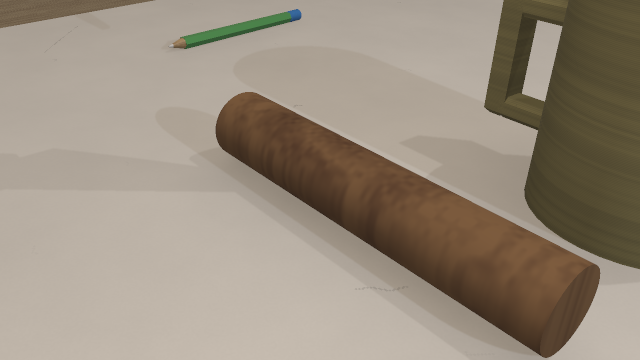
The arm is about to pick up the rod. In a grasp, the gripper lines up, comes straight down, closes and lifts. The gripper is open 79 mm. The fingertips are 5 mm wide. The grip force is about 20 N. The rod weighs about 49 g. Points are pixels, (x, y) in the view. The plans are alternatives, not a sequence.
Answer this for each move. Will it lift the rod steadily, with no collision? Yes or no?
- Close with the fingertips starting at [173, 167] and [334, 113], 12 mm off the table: Yes
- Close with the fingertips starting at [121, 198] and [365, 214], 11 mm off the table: No
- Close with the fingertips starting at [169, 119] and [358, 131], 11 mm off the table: No
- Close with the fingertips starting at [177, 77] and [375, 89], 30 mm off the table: No
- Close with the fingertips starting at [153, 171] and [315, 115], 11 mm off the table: Yes
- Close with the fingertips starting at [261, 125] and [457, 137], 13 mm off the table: No
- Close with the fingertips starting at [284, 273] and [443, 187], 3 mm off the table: Yes
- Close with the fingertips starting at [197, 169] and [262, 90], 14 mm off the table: No
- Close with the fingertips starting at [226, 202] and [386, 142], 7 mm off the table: Yes
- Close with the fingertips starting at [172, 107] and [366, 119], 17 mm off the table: No
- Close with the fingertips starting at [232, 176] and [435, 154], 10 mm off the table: Yes
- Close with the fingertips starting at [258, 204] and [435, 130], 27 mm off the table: No
